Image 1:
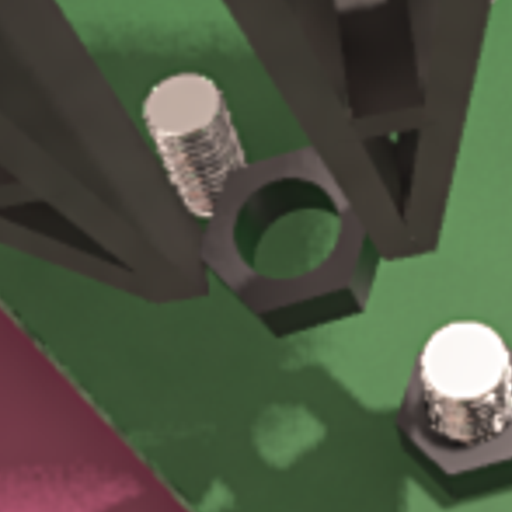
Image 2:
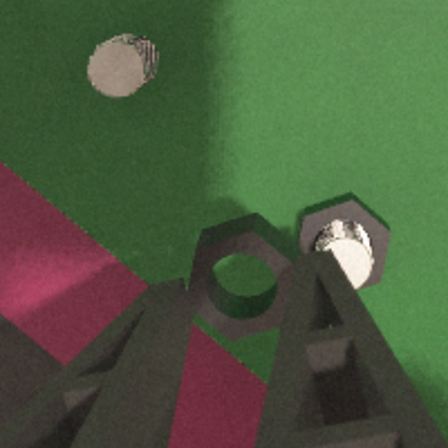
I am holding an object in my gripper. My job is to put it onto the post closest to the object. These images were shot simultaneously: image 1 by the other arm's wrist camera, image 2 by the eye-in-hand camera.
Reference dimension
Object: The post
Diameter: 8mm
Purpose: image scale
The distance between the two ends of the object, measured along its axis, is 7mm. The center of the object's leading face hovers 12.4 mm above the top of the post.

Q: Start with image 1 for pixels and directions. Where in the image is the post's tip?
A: (464, 359)
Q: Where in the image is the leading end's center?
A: (305, 256)
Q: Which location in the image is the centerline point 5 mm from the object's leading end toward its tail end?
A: (291, 235)
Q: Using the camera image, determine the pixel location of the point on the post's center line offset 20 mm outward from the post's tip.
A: (445, 248)
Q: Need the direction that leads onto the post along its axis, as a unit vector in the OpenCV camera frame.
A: [0.03, 0.57, 0.82]
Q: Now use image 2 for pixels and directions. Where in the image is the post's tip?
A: (344, 264)
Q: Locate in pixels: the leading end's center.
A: (246, 264)
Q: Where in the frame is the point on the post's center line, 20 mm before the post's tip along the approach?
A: (349, 304)
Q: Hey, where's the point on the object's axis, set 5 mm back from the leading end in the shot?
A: (243, 280)
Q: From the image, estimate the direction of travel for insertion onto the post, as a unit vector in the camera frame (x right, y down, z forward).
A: [-0.04, -0.08, 1.00]
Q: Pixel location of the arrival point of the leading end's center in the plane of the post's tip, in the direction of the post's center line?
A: (251, 243)
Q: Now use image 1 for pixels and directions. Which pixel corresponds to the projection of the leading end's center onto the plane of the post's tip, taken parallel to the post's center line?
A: (327, 323)
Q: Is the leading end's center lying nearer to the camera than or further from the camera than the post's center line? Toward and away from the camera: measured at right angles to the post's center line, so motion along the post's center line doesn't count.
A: Further
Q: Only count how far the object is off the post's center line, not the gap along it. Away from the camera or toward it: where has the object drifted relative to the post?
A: Away from it
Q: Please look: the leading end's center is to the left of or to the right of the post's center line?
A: Left
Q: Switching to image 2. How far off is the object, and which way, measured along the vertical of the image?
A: 3 mm toward the top
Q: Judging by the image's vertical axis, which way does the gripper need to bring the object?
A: Down
